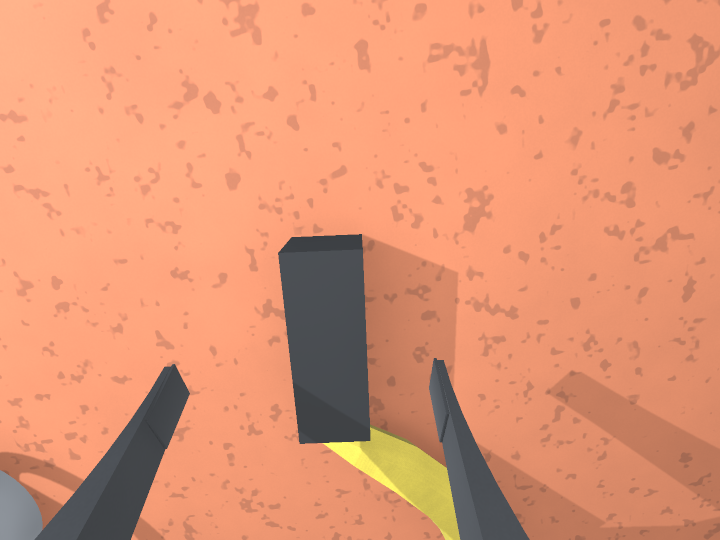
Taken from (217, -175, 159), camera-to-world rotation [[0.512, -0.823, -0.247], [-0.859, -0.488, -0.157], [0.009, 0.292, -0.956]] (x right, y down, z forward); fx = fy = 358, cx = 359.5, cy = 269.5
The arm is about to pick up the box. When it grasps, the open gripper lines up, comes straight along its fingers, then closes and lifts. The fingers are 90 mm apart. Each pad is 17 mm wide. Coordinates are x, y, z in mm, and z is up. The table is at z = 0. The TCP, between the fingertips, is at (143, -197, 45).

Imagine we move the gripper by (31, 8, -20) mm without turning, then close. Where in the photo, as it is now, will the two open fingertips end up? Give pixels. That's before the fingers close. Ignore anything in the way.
(217, 279) and (447, 274)

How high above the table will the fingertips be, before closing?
25 mm

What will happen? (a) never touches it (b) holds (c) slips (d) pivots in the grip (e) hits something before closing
b
